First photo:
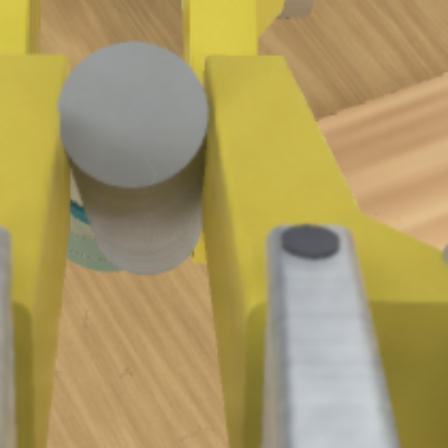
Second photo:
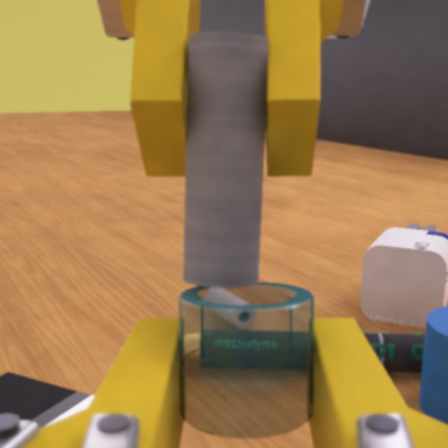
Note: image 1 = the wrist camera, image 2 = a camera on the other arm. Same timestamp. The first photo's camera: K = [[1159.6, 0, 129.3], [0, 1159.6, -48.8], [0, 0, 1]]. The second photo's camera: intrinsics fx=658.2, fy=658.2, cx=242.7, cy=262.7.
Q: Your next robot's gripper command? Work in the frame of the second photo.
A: Tilt the held cylinder's rear end 3° to the left, pivoting on its leading end. Shift the held cylinder 5.1 mm to the right and 10.4 mm nearer to the camera. Then push it straight in.
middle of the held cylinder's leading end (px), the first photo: (146, 218)
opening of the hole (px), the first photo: (109, 150)
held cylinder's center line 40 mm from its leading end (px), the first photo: (135, 136)
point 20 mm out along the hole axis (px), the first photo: (106, 107)
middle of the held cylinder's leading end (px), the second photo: (220, 280)
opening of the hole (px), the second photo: (246, 294)
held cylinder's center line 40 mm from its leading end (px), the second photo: (227, 83)
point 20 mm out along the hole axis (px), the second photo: (245, 190)
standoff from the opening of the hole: 0.8 mm
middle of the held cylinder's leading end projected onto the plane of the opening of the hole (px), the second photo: (220, 283)
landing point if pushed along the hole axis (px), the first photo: (146, 219)
